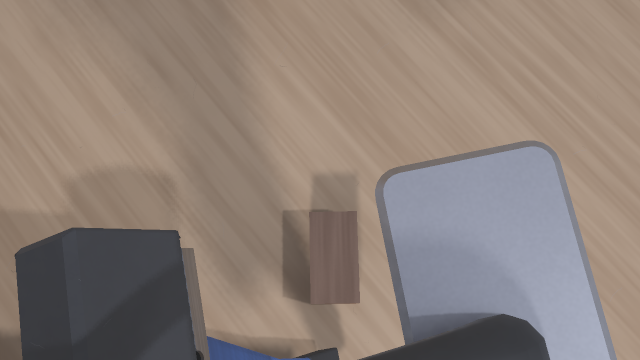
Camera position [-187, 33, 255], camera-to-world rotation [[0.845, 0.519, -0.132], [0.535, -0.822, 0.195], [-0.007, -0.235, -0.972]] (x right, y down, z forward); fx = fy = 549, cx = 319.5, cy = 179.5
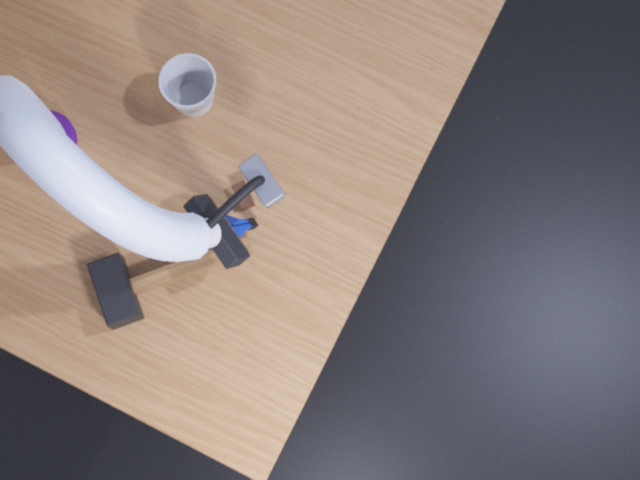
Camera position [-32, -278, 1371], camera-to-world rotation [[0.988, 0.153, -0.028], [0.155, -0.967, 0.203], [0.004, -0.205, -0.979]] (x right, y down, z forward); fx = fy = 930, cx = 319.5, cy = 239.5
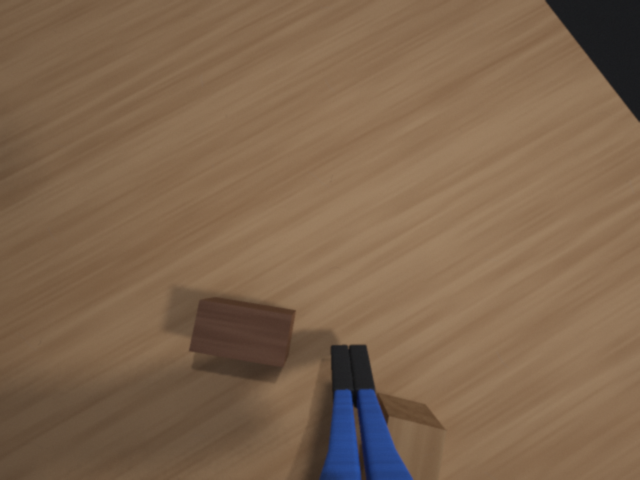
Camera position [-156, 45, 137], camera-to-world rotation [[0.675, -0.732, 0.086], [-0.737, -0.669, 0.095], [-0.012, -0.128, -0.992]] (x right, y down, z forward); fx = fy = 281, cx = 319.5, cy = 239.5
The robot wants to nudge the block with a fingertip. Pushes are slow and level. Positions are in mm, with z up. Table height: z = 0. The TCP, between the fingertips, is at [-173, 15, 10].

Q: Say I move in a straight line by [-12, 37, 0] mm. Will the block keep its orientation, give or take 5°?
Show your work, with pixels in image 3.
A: The push goes from [348, 353] to [267, 314].
In image 3, it goes mostly left.
The center of mass is at [246, 329].
The push's line passes above the center of mass.
Pushing left, above the center of mass, turns it counterclockwise.
Answer: No.

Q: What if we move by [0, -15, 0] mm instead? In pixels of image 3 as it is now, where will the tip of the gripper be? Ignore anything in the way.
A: [375, 378]

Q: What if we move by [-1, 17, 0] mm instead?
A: [317, 327]

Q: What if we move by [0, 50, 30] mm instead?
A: [246, 273]
